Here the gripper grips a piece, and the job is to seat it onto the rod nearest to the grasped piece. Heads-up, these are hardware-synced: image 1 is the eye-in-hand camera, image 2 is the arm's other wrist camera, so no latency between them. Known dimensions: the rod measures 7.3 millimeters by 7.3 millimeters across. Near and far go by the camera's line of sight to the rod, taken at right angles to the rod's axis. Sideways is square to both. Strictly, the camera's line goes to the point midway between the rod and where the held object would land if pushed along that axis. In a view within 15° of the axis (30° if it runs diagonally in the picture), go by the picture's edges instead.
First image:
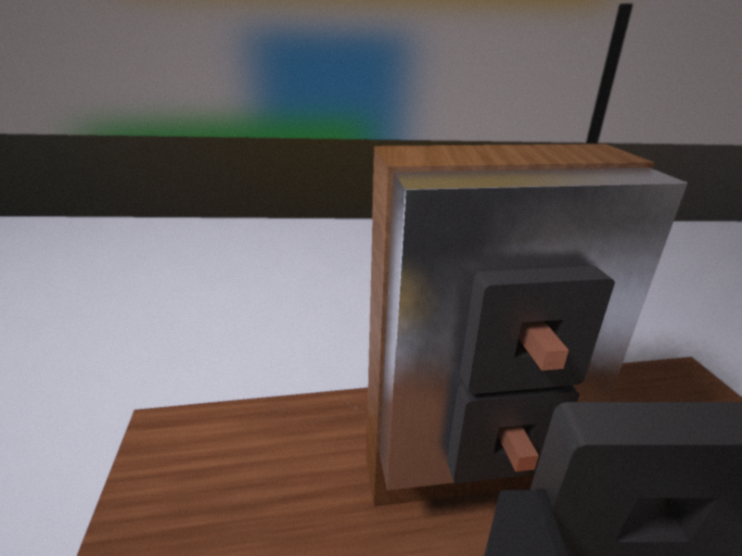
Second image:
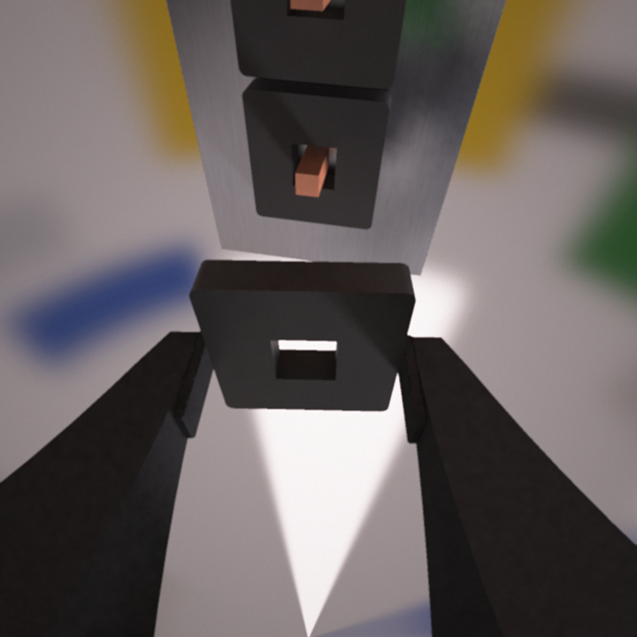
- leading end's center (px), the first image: [639, 476]
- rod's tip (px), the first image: [555, 360]
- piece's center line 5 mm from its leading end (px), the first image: [652, 498]
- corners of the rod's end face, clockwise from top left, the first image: [546, 351], [568, 350], [563, 368], [541, 370]
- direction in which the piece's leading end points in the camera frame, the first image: [0.00, -0.53, 0.85]
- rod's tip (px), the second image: [307, 185]
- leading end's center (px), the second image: [307, 330]
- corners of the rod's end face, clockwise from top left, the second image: [295, 173], [318, 175], [318, 197], [295, 194]
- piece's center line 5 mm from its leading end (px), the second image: [306, 346]
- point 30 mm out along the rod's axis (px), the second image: [284, 245]
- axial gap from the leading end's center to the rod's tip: 48.9 mm
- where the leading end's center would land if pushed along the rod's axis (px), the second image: [336, 216]
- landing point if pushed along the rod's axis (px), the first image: [531, 336]
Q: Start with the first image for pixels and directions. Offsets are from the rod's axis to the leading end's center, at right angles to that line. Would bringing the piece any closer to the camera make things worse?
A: Yes
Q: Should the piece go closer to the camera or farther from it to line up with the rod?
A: Farther
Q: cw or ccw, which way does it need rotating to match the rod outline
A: cw
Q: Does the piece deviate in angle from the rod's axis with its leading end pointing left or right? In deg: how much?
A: 9 degrees right
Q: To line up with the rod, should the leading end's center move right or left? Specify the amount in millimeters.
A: 1.1 mm right
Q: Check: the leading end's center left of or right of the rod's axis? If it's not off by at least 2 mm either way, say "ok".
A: ok
